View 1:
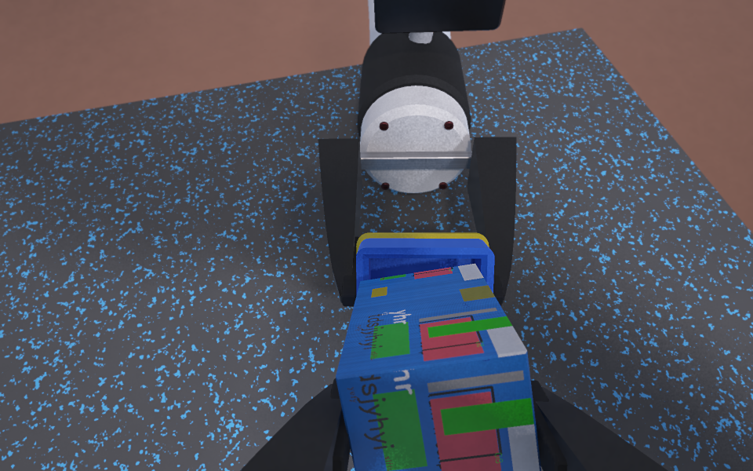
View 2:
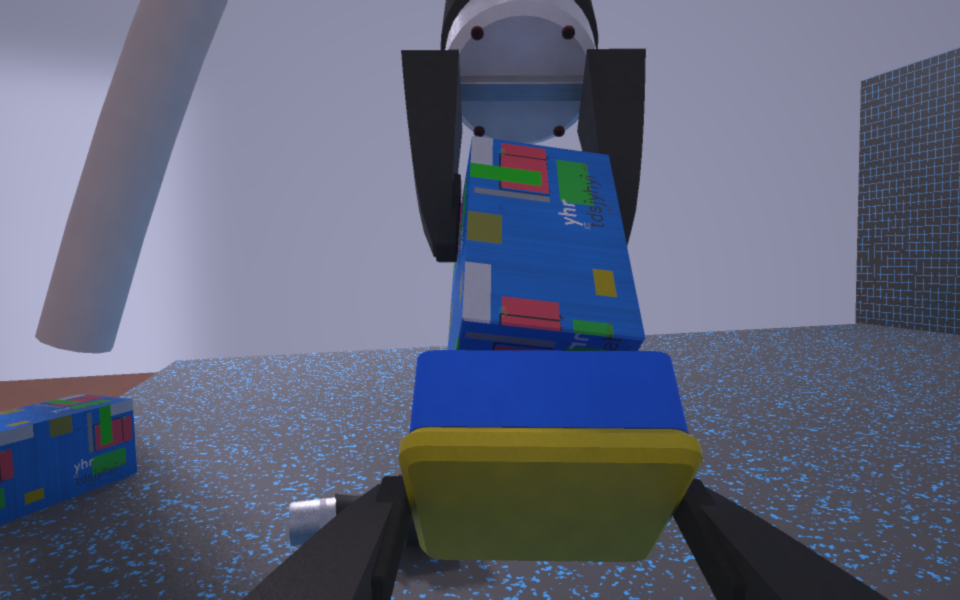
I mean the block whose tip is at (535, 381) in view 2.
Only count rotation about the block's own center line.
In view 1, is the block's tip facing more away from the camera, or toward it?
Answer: away
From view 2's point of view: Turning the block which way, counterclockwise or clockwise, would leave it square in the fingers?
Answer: counterclockwise
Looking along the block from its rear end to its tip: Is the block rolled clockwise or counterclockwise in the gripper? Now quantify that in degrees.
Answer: counterclockwise, 9.3 deg
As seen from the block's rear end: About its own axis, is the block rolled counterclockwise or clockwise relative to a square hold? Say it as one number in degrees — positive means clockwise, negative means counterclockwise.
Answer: -9.3
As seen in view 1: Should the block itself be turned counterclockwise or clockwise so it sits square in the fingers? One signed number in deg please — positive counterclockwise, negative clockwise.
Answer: -9.3
